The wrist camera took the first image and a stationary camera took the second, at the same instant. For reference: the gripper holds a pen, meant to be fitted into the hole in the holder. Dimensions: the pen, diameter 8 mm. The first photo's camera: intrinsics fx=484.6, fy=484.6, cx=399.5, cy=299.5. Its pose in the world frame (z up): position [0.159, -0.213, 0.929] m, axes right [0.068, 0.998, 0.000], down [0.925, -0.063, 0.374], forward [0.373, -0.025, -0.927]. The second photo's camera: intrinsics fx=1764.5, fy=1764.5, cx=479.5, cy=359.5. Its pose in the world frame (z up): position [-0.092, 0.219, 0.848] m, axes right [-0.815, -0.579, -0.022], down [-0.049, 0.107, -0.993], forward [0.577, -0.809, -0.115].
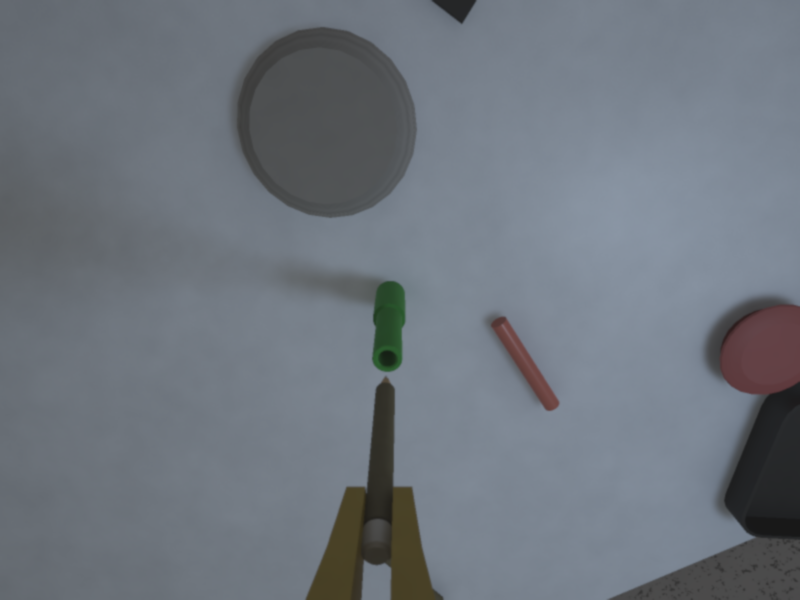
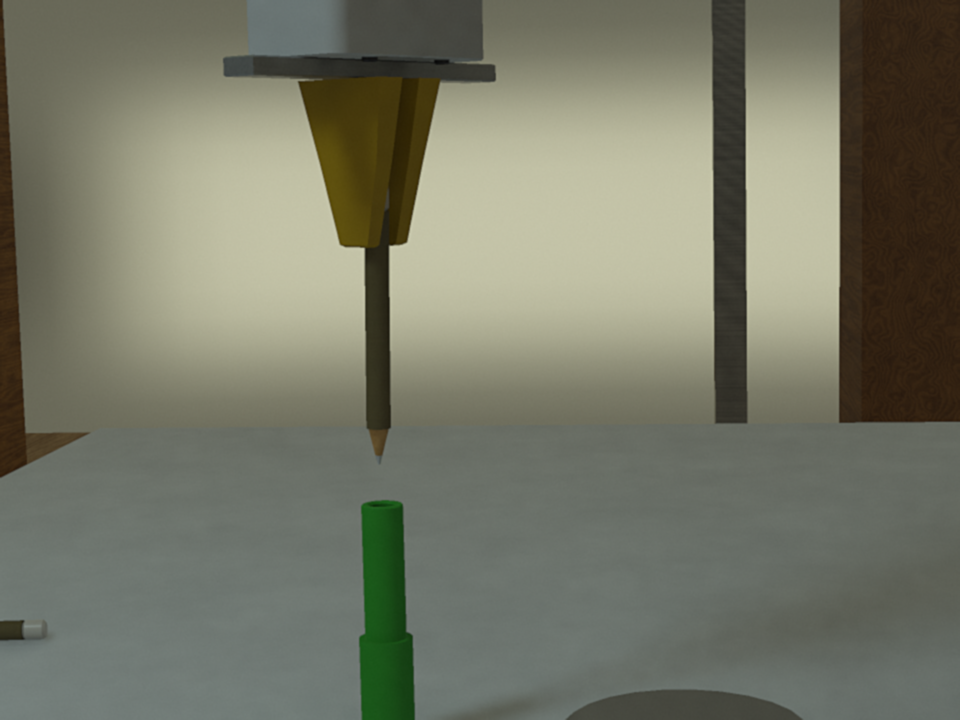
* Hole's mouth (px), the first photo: (387, 359)
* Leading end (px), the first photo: (386, 376)
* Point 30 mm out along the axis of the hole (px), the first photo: (385, 395)
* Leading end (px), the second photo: (379, 464)
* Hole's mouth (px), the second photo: (382, 504)
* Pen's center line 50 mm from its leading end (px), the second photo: (377, 312)
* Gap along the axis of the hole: 13.1 mm
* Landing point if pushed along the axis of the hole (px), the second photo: (380, 503)
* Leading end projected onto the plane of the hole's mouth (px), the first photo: (386, 361)
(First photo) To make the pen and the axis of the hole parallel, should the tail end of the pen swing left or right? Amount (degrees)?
0°
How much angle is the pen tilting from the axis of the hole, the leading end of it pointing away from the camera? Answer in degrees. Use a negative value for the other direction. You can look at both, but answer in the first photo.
1
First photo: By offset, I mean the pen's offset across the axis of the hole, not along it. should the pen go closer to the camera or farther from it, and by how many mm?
closer to the camera, 1.0 mm
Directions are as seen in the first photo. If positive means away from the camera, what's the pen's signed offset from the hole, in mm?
+1.0 mm
